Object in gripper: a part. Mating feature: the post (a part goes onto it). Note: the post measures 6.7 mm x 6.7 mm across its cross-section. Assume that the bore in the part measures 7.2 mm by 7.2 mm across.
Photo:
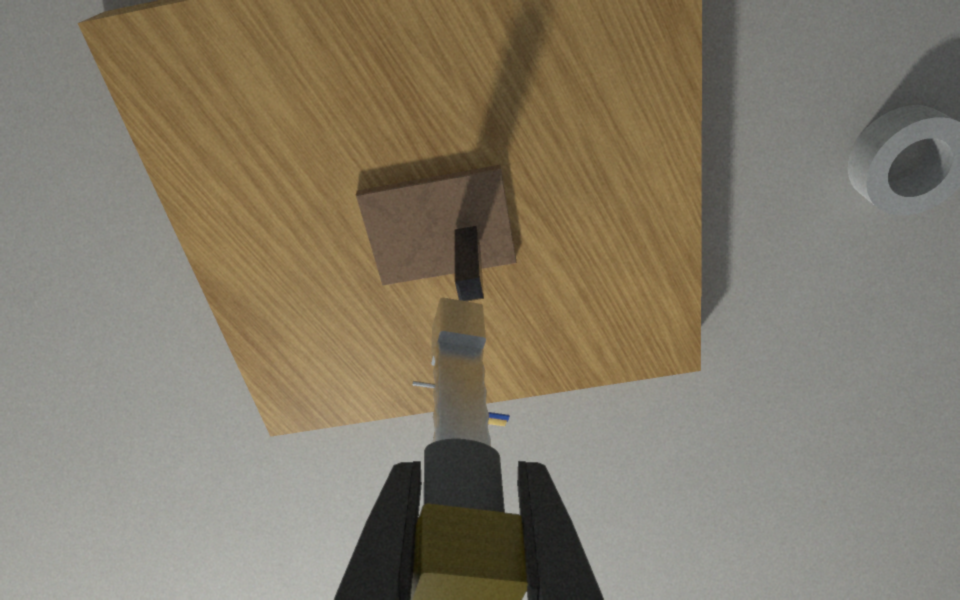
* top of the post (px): (469, 292)
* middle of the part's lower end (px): (457, 317)
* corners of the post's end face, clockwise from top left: (458, 285), (477, 282), (480, 298), (462, 301)
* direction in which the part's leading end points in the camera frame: [-0.04, -0.61, 0.80]
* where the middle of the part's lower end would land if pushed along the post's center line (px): (456, 294)
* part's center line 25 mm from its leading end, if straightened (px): (457, 380)
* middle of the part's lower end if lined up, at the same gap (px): (470, 314)
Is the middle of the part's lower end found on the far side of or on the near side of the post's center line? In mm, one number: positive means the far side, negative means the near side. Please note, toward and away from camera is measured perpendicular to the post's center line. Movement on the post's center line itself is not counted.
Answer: 0.6
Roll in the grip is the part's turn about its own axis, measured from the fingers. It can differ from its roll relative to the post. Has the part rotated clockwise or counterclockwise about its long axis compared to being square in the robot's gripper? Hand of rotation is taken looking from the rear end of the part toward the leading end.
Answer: clockwise
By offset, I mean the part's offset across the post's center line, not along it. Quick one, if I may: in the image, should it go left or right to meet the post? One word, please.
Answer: right
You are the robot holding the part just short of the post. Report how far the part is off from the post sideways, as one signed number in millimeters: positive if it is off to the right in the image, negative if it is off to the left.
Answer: -3.3 mm
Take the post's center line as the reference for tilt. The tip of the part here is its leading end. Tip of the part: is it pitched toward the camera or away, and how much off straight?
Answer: Toward, 4°
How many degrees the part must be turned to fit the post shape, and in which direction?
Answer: 24° counterclockwise
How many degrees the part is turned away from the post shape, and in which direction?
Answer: 24° clockwise
